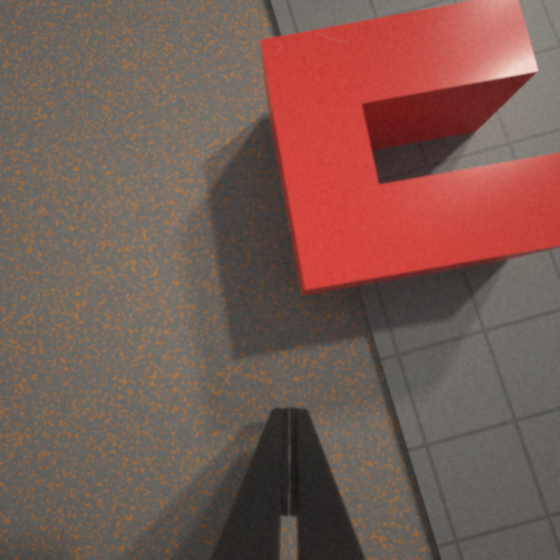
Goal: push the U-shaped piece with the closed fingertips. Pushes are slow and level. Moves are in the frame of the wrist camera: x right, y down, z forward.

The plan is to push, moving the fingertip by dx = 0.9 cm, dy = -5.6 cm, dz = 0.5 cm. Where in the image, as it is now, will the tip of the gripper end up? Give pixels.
[313, 251]

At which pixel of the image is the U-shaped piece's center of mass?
[386, 162]

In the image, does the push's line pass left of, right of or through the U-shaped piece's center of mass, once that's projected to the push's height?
Left of it

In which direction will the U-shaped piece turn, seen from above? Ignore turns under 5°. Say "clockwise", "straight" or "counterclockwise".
clockwise

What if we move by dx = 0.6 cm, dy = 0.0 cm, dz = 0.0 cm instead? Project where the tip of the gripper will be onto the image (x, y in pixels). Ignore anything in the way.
[307, 413]
